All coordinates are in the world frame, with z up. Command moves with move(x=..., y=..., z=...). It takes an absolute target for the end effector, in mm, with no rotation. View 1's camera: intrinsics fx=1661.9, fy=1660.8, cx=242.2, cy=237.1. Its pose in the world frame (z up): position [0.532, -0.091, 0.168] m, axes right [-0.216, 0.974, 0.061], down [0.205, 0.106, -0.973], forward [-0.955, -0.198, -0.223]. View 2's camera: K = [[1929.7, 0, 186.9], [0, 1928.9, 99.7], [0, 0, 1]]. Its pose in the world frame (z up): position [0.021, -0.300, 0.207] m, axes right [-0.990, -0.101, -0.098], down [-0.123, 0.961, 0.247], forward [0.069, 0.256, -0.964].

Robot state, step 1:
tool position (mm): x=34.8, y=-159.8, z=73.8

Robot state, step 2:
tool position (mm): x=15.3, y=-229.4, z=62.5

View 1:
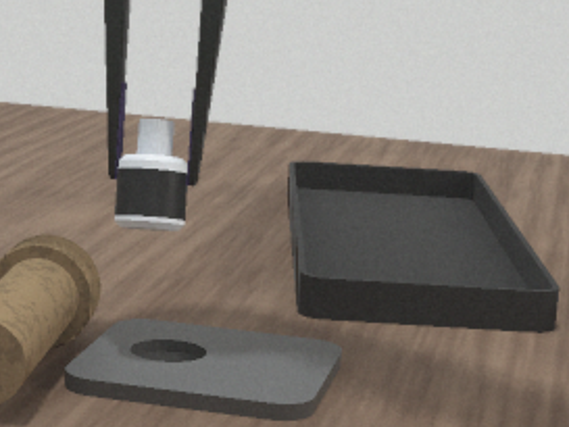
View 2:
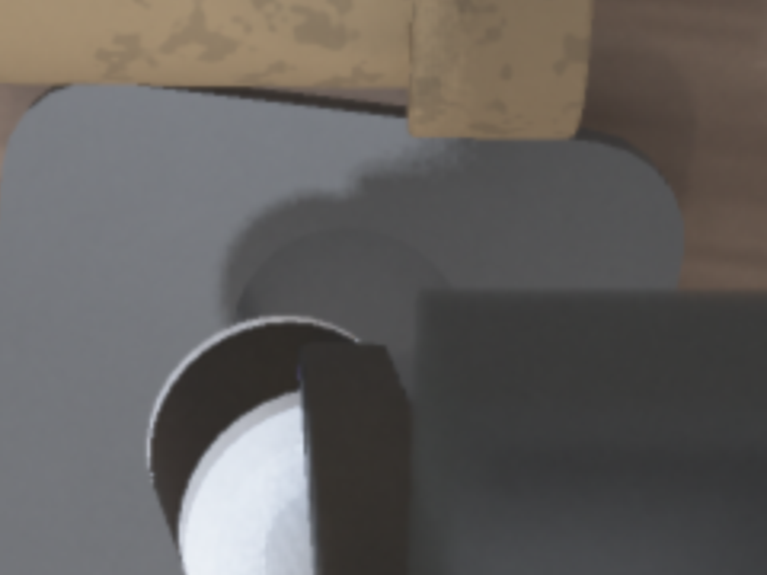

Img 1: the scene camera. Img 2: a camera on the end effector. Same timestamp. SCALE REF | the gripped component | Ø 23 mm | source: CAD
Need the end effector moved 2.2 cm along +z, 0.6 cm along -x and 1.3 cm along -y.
move(x=9.3, y=-242.4, z=84.5)

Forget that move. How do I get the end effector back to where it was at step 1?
move(x=34.8, y=-159.8, z=73.8)

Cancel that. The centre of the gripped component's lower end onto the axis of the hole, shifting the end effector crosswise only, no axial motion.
move(x=8.3, y=-222.5, z=62.5)
